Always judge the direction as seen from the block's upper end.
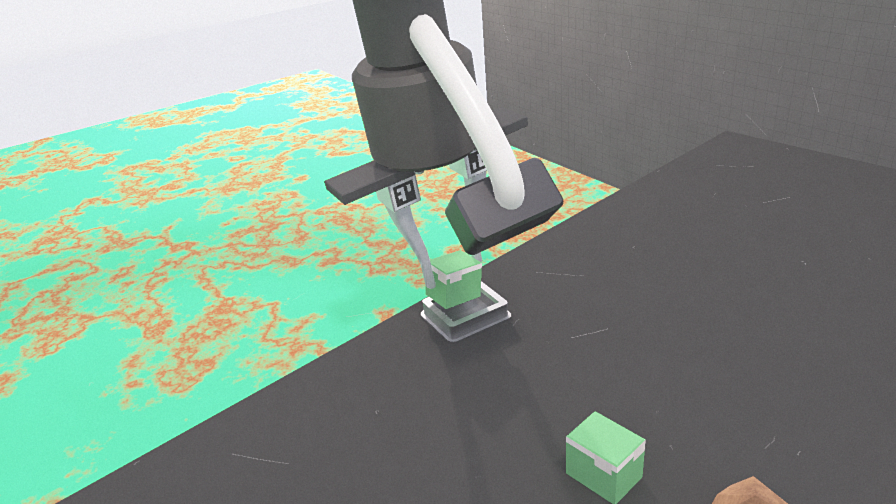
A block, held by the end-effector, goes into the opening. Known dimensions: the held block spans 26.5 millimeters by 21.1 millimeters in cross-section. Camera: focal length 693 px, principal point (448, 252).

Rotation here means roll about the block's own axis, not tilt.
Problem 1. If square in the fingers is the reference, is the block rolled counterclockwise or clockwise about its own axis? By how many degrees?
Counterclockwise, 5°
